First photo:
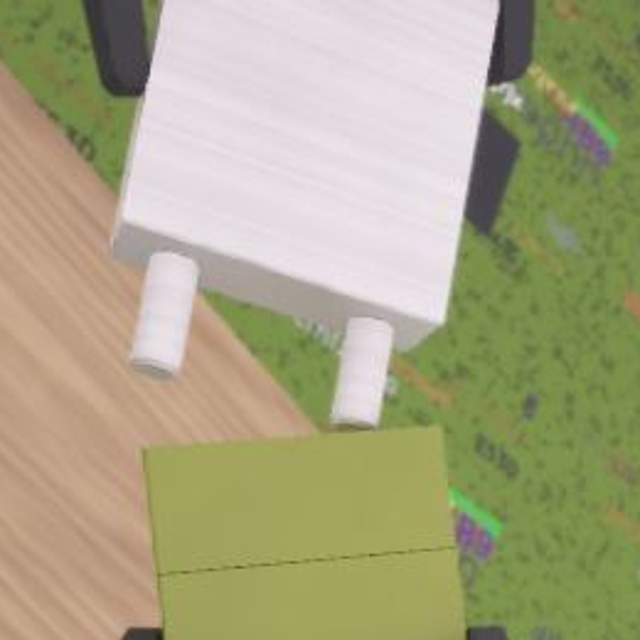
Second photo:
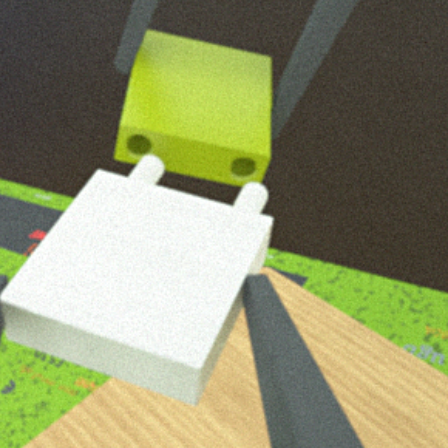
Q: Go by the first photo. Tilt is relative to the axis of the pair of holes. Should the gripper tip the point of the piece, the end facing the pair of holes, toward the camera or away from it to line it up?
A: Away from it
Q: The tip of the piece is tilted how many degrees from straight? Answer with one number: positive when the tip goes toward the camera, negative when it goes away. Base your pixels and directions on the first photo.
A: +2°
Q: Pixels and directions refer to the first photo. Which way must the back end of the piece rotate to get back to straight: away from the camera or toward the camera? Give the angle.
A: Toward the camera, 2°
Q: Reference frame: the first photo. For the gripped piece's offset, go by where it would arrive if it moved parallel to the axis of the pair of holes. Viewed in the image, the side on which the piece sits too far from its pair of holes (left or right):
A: Left
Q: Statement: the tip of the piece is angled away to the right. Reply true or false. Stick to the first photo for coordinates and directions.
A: false
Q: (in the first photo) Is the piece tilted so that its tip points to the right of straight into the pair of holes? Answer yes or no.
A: no
